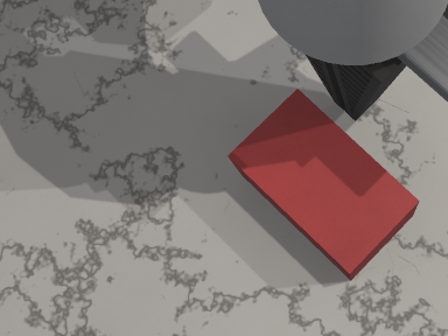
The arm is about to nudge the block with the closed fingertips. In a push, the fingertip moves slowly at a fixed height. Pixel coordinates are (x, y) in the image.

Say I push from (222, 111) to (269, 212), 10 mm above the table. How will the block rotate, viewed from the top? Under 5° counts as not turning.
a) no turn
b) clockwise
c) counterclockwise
c
